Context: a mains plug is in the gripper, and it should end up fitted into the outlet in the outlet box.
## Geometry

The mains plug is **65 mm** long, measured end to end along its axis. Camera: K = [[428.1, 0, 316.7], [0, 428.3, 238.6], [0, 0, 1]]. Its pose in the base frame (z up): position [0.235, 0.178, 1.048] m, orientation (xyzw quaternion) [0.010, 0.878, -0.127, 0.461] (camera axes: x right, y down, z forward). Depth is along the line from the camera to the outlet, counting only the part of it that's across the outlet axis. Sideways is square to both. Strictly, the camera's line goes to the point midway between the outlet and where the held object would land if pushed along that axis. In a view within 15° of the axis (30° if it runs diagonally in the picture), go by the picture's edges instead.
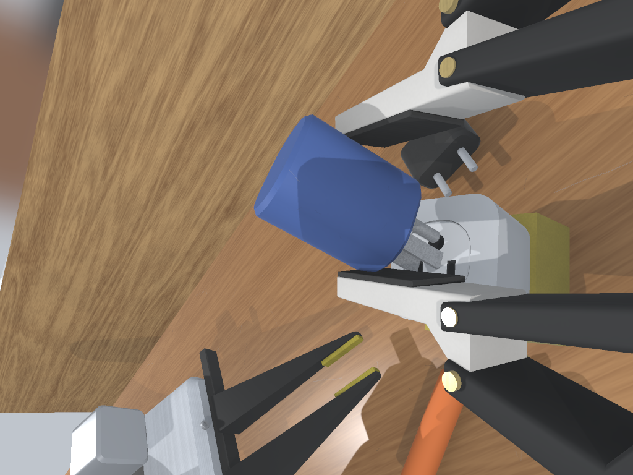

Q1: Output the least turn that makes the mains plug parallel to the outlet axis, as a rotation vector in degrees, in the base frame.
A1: [-18, -25, -4]
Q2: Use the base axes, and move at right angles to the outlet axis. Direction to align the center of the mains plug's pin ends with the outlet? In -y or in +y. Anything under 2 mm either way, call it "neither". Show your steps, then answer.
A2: Move down in the image ≈ 1.5 mm, along [0.42, 0.90, 0.09]
Move away from the camera ≈ -0.4 mm, along [0.88, -0.43, 0.21]
y: 1.5 × 0.9 + -0.4 × -0.43 = 1.5 mm
Answer: neither
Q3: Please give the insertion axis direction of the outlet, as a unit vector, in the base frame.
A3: [0.23, -0.01, -0.97]
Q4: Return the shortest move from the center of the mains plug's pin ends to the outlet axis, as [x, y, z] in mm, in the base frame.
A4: [0.3, 1.6, 0.1]
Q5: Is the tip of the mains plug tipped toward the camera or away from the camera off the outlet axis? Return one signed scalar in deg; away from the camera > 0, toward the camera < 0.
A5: -30
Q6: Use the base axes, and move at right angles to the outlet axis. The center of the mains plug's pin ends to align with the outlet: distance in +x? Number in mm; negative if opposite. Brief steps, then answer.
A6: Move down in the image ≈ 1.5 mm, along [0.42, 0.90, 0.09]
Move away from the camera ≈ -0.4 mm, along [0.88, -0.43, 0.21]
x: 1.5 × 0.42 + -0.4 × 0.88 = 0.3 mm
Answer: 0.3
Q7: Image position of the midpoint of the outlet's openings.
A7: [435, 257]
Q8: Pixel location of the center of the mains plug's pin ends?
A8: [432, 252]
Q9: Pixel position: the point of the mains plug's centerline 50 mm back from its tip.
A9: [317, 185]
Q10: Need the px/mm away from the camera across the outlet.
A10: 2.4
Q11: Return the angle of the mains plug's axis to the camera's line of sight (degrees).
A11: 60 deg
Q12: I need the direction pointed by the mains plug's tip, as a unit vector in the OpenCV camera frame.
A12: [0.85, 0.46, 0.27]
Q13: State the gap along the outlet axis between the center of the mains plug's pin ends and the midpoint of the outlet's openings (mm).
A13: 2.8 mm
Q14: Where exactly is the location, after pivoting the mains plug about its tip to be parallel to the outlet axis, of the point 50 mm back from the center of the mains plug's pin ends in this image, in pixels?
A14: [350, 214]
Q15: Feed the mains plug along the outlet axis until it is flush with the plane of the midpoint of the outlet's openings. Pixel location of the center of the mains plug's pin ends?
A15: [436, 253]
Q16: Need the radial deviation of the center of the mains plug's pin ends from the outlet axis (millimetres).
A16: 1.6 mm
